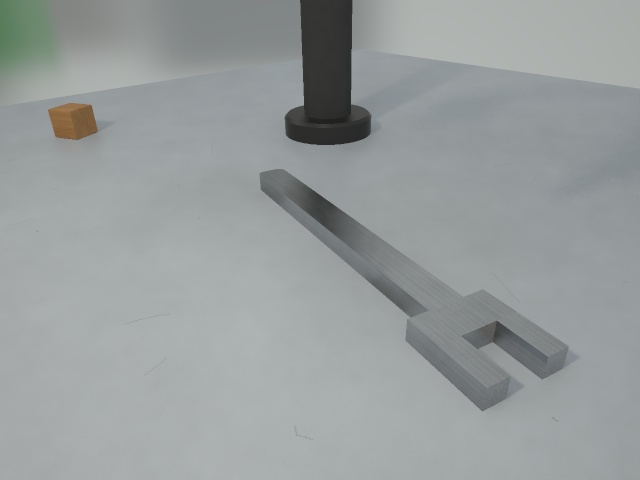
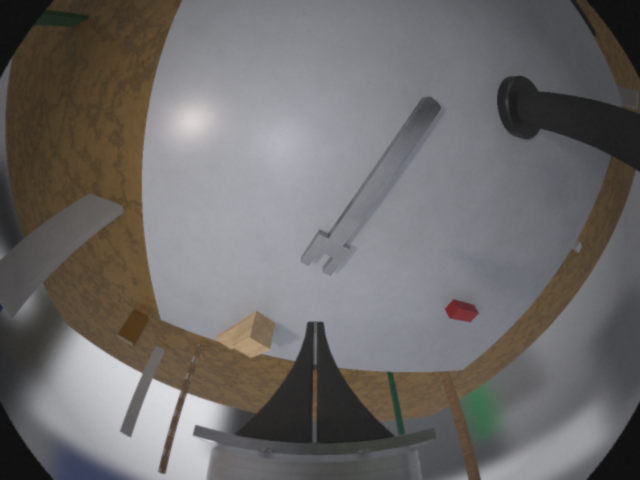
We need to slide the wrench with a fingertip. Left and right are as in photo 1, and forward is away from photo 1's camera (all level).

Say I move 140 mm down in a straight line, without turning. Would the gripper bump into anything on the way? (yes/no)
no
